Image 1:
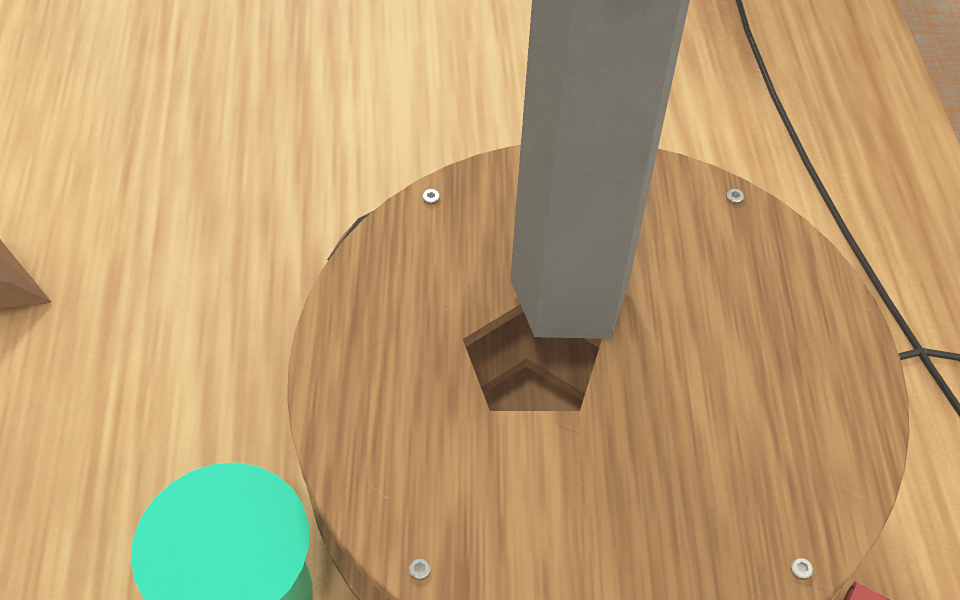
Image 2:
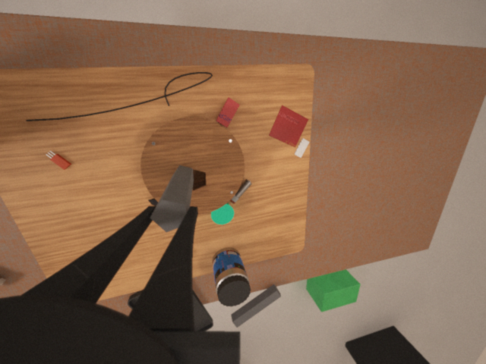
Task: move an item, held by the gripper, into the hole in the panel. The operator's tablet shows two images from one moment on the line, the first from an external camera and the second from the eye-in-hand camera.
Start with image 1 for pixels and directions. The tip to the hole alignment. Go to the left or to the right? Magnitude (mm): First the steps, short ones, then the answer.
Tip at [570, 296], hole at [533, 358]
Gap along the axis ≈ 2.9 mm
Pushed straight in, it lands at [569, 303]
Its miss has a component of 31.2 px to the right
Scale that way ≈ 4.18 px/mm
Offset = 31.2 / 4.18 = 7.5 mm
So: Left, 7.5 mm
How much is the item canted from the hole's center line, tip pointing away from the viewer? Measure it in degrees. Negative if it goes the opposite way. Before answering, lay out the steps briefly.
Tip at [570, 296]
50 mm back along its center line: [592, 146]
If it were straight, that would be at [587, 154]
The difference has a component of 8.6 px away from the viewer
At about 3.59 px/mm, that's 8.6 / 3.59 = 2.4 mm
Its rear end leans asin(2.4 / 50) = 3° that way, so its tip points toward the viewer
So: -3
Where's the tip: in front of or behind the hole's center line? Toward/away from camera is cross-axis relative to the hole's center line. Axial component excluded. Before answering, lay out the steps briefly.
Image 1: tip at [570, 296], hole at [533, 358]
Image 2: tip at [184, 175], hole at [196, 179]
Let g be the gap along the axis, d the offset away from image 1's camera, and s the offset to the right in image 1
s ≈ 7.5 mm
In image 1 it looks 15.6 mm out along the axis: 0.53 g + 0.84 d - 0.02 s = 15.6
In image 2 it looks -16.0 mm across the axis (right is positive): -1.0 d + 0.09 s = -16.0
Solving: g = 3.3 mm, d = 16.7 mm
So: Behind
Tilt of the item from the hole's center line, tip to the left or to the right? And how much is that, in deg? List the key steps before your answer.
Tip at [570, 296]
50 mm back along its center line: [592, 146]
If it were straight, that would be at [587, 154]
The difference has a component of 5.0 px to the right
At about 4.89 px/mm, that's 5.0 / 4.89 = 1.0 mm
Its rear end leans asin(1.0 / 50) = 1° that way, so its tip points to the left
So: Left, 1°
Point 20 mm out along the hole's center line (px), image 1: [536, 309]
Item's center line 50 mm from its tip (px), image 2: [180, 186]
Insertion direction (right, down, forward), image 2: [-0.25, -0.32, 0.91]
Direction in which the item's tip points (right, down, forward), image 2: [-0.20, -0.30, 0.93]
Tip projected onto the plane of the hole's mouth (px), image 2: [184, 174]
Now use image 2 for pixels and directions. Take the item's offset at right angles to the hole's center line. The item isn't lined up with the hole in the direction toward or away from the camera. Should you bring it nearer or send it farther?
Farther
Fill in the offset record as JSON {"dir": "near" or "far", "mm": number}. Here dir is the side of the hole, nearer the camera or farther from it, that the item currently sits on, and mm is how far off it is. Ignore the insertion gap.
{"dir": "near", "mm": 7.5}
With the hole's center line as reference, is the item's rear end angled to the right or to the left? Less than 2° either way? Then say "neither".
Left
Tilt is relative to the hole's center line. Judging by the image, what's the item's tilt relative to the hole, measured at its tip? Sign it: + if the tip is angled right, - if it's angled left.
3°
